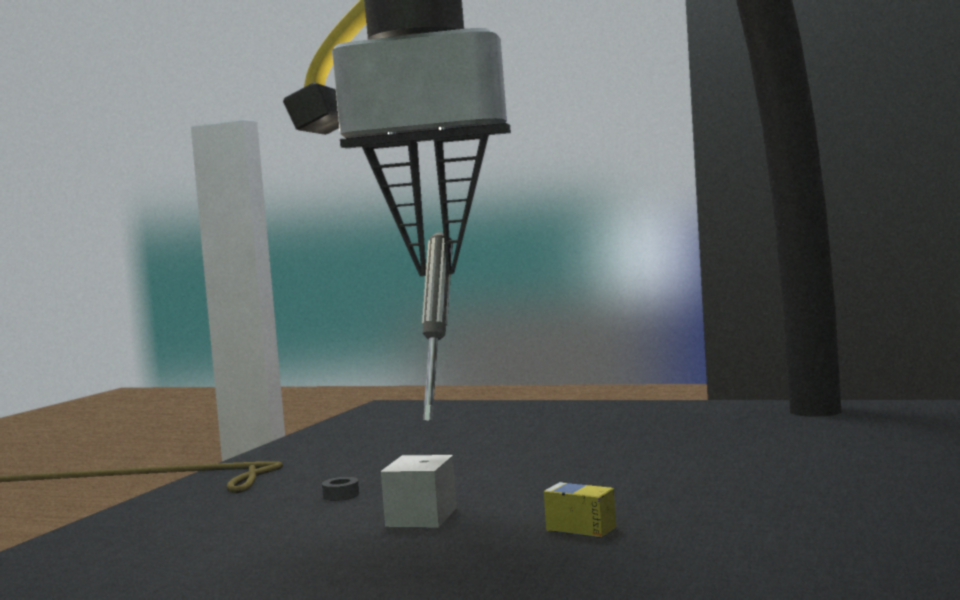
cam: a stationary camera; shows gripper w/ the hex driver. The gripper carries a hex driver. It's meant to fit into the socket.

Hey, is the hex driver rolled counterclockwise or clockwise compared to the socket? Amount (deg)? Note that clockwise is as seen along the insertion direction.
Unclear from this view: probably between 25° clockwise and 25° counterclockwise. I'd look again from closer, or from another side.
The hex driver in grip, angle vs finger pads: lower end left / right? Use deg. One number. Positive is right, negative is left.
-4
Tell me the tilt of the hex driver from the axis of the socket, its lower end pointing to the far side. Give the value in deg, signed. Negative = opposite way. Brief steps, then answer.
If it were straight, the hex driver would be seen about 79° from end-on
It's seen about 100° from end-on
Its tail end leans 100 - 79 = 21° to the far side, so its lower end points to the near side
So: -21
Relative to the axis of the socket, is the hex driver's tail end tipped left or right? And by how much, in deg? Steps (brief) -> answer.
Lower end at (427, 420)
50 mm back along its center line: (433, 346)
If it were straight, that would be at (421, 344)
The difference has a component of 11.4 px right
At about 1.53 px/mm, that's 11.4 / 1.53 = 7.5 mm
Its tail end leans asin(7.5 / 50) = 9° that way, so its lower end points left
So: 9° right
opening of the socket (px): (424, 461)
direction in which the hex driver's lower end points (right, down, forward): [-0.06, 0.95, -0.29]
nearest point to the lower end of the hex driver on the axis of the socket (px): (421, 424)
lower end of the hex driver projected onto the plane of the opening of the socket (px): (430, 456)
